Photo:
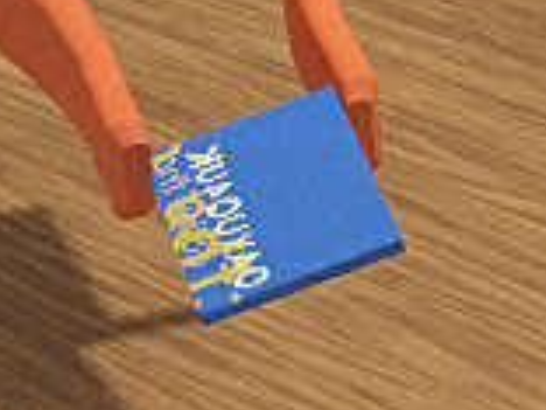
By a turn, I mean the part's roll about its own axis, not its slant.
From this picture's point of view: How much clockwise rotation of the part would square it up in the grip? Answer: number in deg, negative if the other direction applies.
+13
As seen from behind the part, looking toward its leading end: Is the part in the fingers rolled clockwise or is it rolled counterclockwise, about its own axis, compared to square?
clockwise
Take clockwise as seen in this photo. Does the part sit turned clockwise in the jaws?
no
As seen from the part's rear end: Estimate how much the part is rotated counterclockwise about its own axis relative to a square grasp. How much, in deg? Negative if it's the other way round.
-13
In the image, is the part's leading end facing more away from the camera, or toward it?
toward
